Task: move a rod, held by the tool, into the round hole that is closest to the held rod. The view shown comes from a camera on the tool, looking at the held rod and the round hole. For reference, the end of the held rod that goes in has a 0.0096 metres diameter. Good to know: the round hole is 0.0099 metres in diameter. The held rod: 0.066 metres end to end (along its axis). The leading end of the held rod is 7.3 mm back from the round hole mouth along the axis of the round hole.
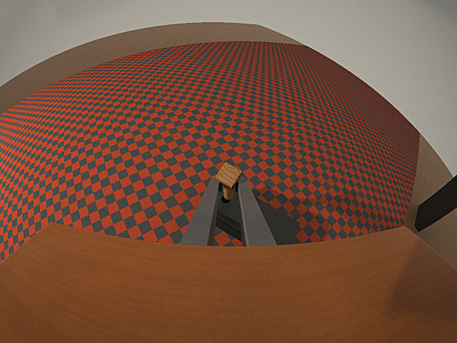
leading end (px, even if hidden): (228, 195)
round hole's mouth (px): (225, 199)
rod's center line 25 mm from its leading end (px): (228, 189)
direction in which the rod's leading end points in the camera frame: [0.00, 0.36, 0.93]
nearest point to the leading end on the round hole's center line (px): (226, 196)
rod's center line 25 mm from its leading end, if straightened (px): (232, 183)
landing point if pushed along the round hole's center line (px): (227, 198)
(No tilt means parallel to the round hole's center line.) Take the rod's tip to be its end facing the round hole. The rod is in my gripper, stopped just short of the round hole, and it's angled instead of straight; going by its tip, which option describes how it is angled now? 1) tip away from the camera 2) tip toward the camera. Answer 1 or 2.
1
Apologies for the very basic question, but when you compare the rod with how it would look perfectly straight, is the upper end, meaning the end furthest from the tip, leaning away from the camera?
No
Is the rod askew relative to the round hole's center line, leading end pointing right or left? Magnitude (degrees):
4 degrees right
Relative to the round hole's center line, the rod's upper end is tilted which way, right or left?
left
